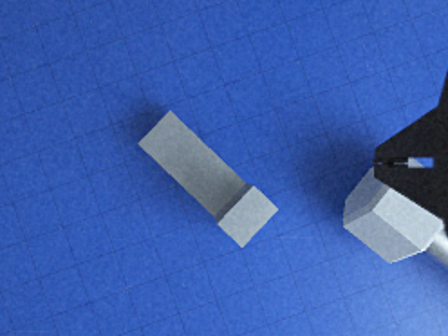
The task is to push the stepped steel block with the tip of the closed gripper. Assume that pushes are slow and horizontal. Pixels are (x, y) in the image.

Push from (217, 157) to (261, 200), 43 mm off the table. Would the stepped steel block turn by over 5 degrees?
Yes.
